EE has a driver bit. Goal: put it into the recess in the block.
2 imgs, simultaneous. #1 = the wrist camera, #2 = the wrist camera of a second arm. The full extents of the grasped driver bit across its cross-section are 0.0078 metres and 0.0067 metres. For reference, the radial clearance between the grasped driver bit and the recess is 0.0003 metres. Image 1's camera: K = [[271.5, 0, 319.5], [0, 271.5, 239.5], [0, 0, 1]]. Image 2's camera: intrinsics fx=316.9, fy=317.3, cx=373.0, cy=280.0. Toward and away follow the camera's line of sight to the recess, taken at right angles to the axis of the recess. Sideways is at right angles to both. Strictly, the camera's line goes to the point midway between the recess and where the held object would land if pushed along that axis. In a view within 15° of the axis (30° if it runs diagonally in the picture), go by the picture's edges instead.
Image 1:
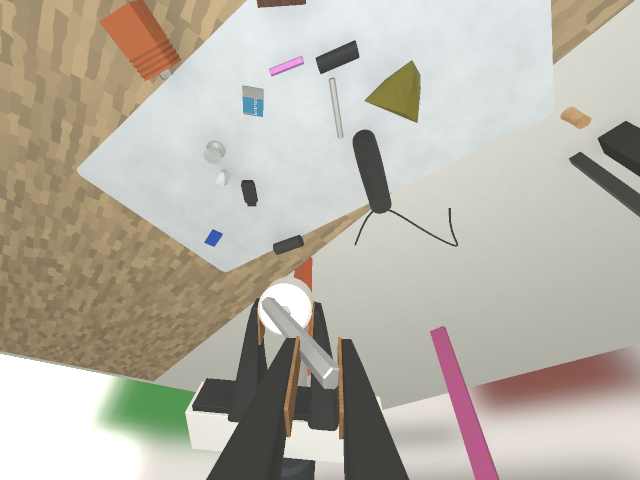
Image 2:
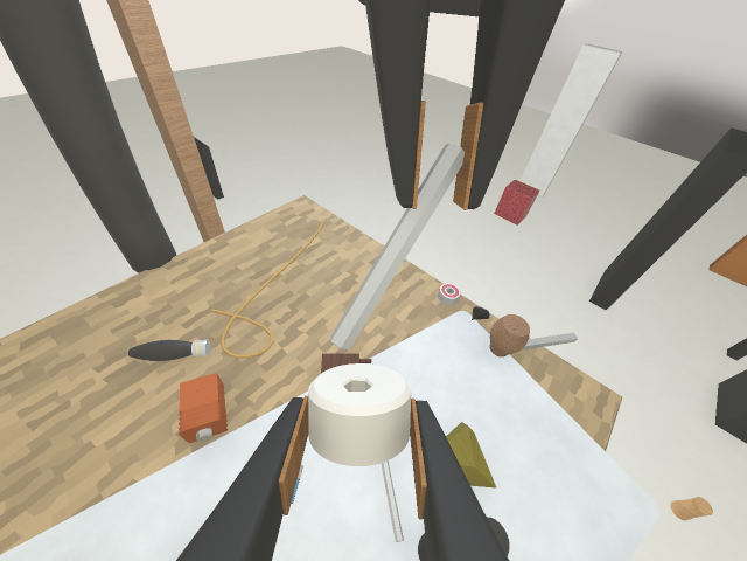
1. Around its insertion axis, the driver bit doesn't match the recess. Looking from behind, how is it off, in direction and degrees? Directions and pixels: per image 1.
Clockwise by 18°

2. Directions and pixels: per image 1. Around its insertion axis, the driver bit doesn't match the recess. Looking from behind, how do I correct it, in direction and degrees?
Counter-clockwise by 18°

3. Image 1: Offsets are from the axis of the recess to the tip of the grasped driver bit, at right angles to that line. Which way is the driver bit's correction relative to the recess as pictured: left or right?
Right

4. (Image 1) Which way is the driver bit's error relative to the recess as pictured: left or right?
Left

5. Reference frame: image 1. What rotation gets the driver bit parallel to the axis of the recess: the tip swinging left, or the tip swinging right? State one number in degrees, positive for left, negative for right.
-26

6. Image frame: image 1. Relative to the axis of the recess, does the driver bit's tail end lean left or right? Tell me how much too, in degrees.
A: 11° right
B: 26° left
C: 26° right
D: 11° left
C

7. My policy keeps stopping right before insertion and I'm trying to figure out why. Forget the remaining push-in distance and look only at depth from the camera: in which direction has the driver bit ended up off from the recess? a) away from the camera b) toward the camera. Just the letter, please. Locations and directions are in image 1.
b

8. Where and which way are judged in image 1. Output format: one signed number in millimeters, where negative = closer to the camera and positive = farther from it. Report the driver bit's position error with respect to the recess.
-5.0
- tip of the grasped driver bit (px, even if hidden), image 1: [267, 303]
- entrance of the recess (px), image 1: [282, 313]
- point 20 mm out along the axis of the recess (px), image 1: [275, 328]
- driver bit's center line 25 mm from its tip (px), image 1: [283, 321]
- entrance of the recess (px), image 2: [357, 384]
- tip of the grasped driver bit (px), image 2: [339, 344]
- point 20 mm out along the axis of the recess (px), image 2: [358, 319]
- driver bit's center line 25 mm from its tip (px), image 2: [378, 278]
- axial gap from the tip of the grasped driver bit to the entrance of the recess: 9.2 mm
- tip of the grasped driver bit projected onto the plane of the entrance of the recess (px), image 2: [339, 371]
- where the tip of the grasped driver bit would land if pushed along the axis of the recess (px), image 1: [271, 297]

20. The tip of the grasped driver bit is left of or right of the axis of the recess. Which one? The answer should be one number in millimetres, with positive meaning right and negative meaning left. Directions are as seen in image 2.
-5.8

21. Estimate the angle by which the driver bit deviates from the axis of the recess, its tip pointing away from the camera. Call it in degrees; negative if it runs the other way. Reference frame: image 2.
+3
